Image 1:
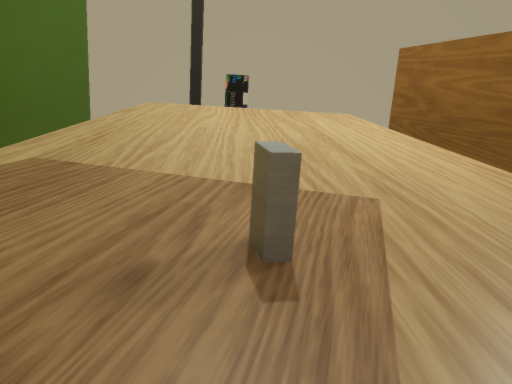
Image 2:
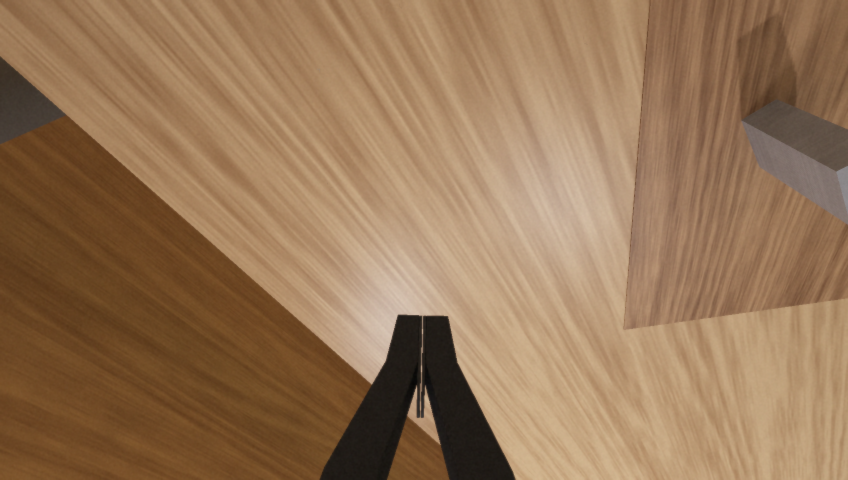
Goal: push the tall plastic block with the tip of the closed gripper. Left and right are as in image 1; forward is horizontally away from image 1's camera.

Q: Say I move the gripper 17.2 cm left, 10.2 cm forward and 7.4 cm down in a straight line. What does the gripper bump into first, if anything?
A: Nothing
